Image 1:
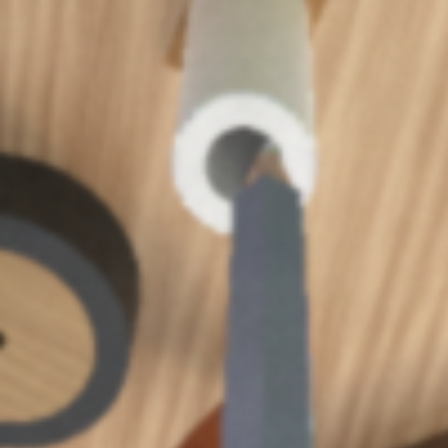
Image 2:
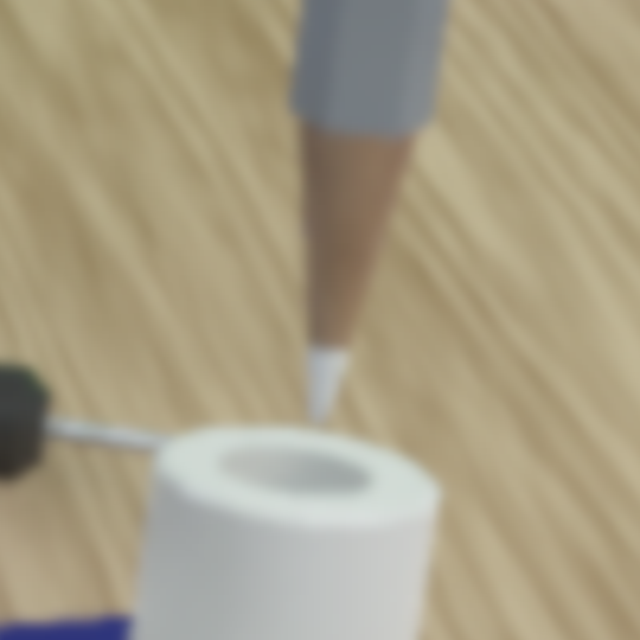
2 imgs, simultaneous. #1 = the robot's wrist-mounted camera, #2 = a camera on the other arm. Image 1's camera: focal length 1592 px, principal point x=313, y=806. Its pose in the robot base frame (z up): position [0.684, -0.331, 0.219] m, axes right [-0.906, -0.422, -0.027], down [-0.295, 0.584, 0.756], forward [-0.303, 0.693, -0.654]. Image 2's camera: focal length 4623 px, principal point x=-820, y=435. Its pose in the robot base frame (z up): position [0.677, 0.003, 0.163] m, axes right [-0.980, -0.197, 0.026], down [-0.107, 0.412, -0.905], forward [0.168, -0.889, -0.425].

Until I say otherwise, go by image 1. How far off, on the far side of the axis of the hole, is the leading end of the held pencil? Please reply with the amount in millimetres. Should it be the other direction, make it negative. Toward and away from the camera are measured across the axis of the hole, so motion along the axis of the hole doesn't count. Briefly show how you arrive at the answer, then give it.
Image 1: leading end at x=269, y=143, hole at x=244, y=166
Image 2: leading end at x=318, y=419, hole at x=295, y=470
Let g be the gap along the axis, d the offset away from image 1's camera, and s the offset to the right in image 1
s ≈ 2.7 mm
In image 1 it looks -2.5 mm out along the axis: 0.37 g + 0.93 d - 0.02 s = -2.5
In image 2 it looks 3.1 mm out along the axis: 0.95 g - 0.28 d + 0.14 s = 3.1
Solving: g = 1.9 mm, d = -3.4 mm
Answer: -3.4

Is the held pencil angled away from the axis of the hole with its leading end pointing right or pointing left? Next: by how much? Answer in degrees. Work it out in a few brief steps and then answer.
Leading end at x=269, y=143
50 mm back along its center line: x=268, y=366
If it were straight, that would be at x=268, y=366
The difference has a component of 0.0 px left
At about 11.56 px/mm, that's 0.0 / 11.56 = 0.0 mm
Its tail end leans asin(0.0 / 50) = 0° that way
Answer: 0°

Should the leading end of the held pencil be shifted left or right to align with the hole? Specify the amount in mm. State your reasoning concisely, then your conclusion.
Leading end at x=269, y=143, hole at x=244, y=166
Gap along the axis ≈ 1.9 mm
Pushed straight in, it lands at x=269, y=137
Its miss has a component of 24.6 px right
Scale that way ≈ 9.03 px/mm
Offset = 24.6 / 9.03 = 2.7 mm
Answer: Left, 2.7 mm
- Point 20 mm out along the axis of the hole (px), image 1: x=241, y=244
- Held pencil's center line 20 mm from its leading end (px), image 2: x=363, y=87
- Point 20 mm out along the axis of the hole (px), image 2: x=340, y=135
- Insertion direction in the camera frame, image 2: [-0.05, 0.94, 0.33]
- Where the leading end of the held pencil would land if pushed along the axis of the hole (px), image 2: x=314, y=450

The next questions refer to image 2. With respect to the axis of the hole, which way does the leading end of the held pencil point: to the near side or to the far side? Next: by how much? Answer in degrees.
0°
